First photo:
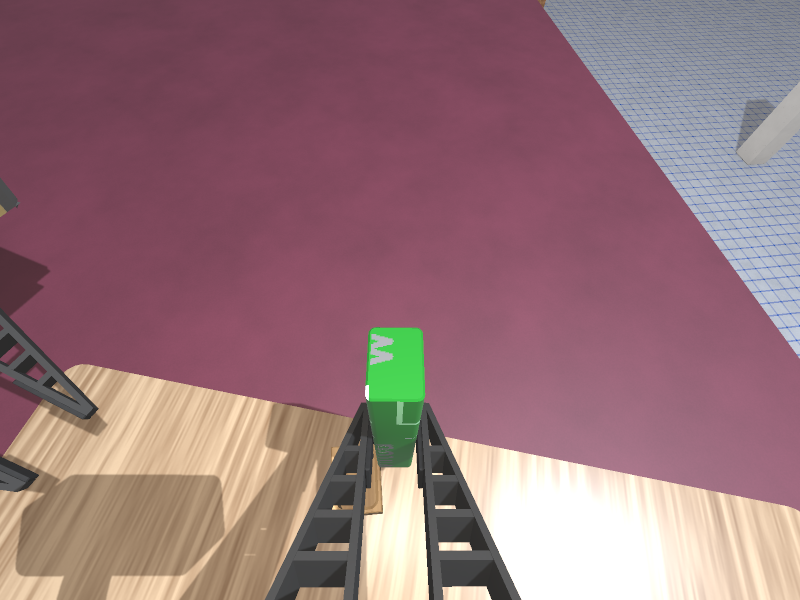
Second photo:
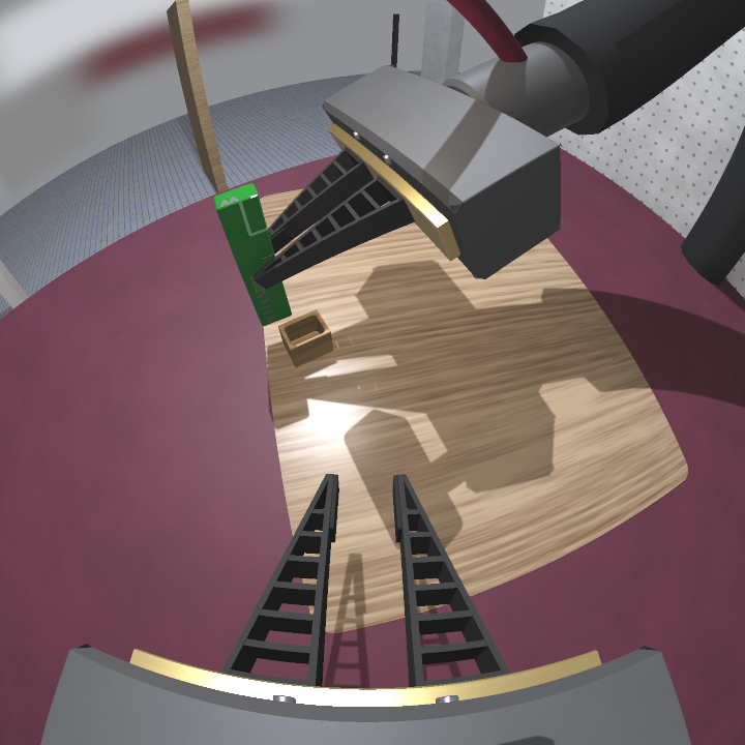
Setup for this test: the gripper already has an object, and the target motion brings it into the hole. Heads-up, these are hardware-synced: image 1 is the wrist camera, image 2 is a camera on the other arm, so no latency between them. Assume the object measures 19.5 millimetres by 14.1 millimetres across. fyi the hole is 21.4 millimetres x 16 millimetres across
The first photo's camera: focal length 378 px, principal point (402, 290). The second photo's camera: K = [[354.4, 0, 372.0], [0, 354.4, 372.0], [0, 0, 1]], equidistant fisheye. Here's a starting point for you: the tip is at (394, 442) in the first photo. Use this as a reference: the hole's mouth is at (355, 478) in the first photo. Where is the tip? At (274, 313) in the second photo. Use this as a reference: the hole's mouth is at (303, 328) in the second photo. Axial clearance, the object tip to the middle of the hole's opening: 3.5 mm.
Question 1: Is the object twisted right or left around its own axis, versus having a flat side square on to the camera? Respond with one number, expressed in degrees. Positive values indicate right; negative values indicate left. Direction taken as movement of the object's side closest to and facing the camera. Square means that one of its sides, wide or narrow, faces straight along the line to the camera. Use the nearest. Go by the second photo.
1
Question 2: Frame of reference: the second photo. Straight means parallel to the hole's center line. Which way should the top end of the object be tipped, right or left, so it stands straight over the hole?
It should be tipped right.
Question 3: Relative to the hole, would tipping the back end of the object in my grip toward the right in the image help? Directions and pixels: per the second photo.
Yes
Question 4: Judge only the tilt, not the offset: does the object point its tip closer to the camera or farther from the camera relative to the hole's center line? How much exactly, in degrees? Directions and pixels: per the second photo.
1° farther
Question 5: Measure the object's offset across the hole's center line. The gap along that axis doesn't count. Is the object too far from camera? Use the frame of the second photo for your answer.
Yes
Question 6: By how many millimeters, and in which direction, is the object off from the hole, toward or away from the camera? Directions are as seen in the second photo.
14.7 mm away from the camera
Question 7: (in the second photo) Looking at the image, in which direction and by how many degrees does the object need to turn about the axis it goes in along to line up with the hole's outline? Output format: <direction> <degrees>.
counterclockwise 5
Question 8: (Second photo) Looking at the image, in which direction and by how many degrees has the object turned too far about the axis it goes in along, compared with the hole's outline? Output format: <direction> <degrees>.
clockwise 5
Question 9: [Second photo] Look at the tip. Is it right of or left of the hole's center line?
Left
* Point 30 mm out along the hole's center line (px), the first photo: (348, 467)
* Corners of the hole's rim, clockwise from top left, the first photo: (336, 452), (373, 448), (376, 505), (336, 509)
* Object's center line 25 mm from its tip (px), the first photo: (394, 427)
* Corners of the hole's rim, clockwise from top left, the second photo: (282, 326), (314, 312), (325, 330), (292, 345)
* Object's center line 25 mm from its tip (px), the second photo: (264, 285)
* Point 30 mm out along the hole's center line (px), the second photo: (296, 293)
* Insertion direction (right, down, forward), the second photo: [-0.02, 0.52, 0.85]
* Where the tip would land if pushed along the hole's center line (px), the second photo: (275, 317)
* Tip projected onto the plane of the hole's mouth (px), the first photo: (394, 444)
